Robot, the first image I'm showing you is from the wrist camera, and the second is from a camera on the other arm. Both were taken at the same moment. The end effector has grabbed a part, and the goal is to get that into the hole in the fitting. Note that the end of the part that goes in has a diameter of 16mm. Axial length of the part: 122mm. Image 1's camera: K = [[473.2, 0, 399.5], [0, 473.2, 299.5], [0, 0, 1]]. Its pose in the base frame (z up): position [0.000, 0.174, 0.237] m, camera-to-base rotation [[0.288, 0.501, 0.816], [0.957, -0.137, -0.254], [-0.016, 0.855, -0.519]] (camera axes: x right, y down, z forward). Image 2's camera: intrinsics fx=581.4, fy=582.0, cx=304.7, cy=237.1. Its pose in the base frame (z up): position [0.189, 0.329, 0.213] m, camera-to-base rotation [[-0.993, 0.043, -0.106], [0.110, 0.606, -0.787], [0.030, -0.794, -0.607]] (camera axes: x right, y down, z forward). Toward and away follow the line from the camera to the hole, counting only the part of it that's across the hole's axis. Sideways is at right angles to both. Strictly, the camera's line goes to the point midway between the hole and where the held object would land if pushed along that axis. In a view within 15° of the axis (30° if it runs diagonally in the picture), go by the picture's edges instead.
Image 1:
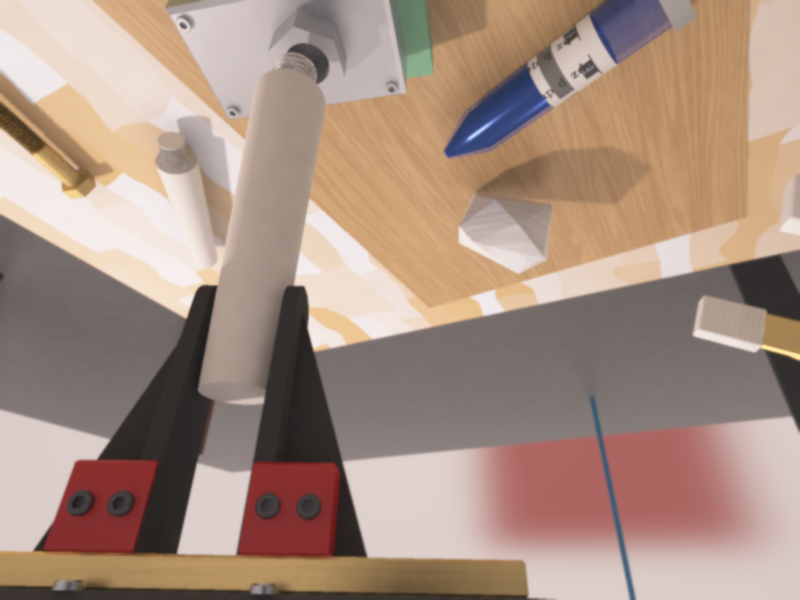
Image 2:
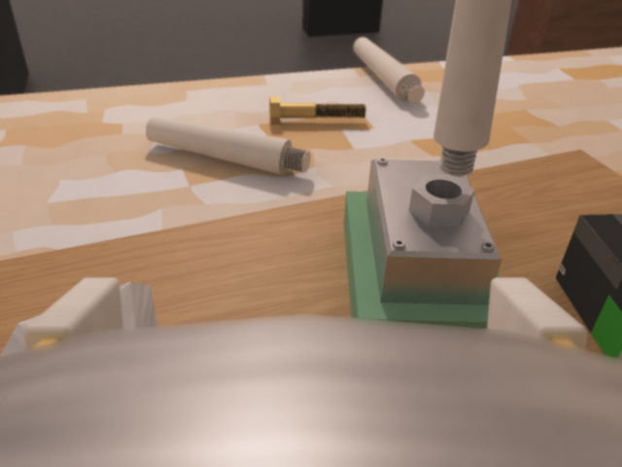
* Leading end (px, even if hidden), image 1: (295, 71)
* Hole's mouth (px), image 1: (307, 64)
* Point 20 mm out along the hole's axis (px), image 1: (300, 97)
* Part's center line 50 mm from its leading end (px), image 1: (277, 173)
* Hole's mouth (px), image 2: (443, 189)
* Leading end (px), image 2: (456, 168)
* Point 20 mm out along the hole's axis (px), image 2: (451, 151)
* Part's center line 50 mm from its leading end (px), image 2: (473, 63)
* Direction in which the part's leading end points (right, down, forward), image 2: [0.01, 0.80, 0.60]
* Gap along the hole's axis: 10 mm
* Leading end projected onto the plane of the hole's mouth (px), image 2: (452, 187)
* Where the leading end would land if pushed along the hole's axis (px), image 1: (299, 54)

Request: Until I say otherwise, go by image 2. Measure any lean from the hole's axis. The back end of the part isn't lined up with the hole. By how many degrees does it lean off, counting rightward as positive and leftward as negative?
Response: -3°

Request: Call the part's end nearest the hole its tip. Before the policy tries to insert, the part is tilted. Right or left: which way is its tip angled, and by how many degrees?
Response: Right, 3 degrees

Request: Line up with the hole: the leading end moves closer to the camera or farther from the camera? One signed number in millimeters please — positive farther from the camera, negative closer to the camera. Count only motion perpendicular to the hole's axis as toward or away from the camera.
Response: -3
